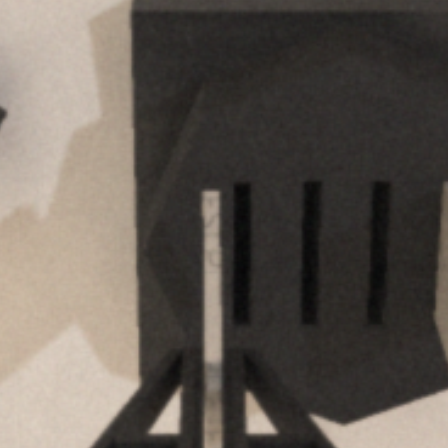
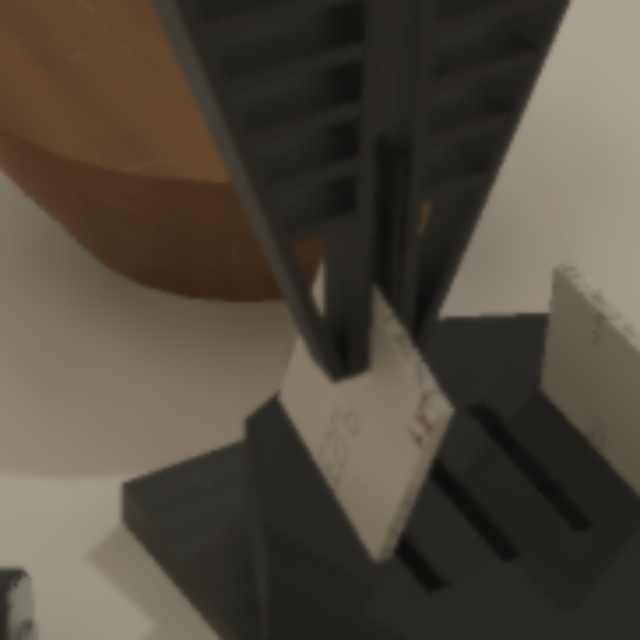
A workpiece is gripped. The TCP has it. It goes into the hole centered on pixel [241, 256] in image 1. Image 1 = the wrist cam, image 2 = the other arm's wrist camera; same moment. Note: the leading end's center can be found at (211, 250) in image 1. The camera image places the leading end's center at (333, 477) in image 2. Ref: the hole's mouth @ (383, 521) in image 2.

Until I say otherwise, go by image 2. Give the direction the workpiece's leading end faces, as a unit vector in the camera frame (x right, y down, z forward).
[-0.29, 0.46, 0.84]

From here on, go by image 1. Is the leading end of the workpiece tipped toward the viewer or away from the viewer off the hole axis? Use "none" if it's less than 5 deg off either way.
Toward

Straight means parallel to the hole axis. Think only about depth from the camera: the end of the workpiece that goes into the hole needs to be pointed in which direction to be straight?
Away from the camera

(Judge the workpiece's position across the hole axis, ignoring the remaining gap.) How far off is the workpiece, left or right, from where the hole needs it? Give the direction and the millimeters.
4.6 mm left

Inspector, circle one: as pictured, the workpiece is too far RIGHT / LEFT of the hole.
Left

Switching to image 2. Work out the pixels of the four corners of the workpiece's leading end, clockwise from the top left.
(278, 398), (293, 393), (390, 557), (374, 563)

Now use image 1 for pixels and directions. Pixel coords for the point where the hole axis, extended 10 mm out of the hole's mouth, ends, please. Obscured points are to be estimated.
(243, 287)

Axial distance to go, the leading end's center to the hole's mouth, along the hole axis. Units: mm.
6.0 mm

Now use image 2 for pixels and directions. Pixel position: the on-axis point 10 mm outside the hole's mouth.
(387, 460)

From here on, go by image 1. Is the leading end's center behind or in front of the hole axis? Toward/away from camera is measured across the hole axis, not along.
In front

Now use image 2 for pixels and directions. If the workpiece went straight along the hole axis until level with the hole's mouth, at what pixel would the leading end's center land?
(332, 513)

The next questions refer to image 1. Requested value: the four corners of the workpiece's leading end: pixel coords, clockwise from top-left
(203, 190), (218, 189), (217, 307), (204, 307)

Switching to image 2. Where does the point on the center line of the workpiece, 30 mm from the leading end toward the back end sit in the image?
(386, 334)

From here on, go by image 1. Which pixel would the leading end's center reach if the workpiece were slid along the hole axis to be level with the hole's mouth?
(211, 232)
